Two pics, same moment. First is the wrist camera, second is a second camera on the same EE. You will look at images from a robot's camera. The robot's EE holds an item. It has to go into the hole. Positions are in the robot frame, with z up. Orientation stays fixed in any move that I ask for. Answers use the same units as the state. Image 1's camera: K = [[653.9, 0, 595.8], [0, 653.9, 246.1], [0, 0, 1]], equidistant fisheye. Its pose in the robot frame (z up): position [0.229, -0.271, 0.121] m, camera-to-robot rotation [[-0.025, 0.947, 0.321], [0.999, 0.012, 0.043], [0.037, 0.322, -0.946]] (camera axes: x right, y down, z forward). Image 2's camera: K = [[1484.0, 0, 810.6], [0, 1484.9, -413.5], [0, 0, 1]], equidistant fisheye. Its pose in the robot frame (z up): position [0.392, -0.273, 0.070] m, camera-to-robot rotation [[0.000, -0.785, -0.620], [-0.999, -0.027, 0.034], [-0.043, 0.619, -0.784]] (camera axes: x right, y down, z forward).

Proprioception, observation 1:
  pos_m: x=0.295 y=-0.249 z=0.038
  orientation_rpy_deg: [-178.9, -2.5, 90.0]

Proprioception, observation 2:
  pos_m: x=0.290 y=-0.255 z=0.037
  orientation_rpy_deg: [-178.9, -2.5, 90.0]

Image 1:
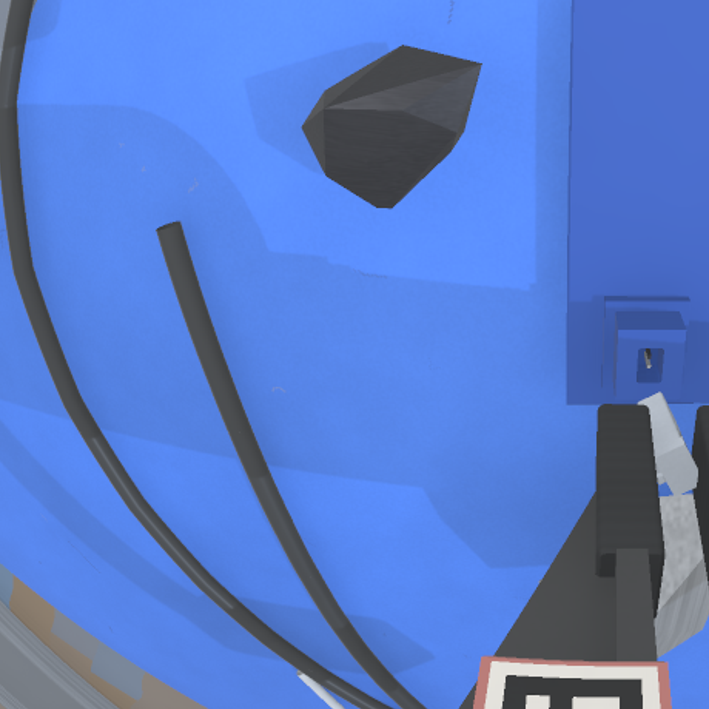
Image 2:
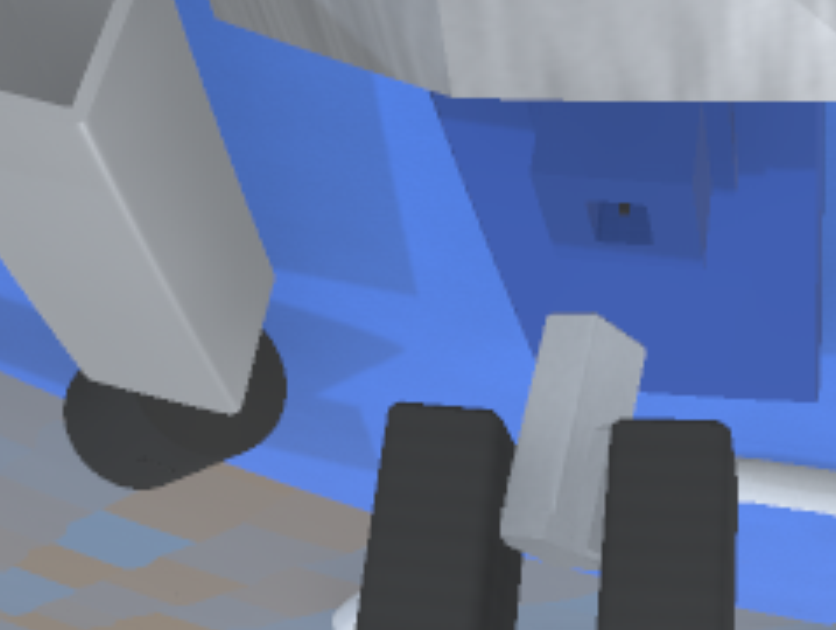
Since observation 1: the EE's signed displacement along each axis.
x=-0.005 y=-0.006 z=-0.001
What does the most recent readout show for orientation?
[-178.9, -2.5, 90.0]
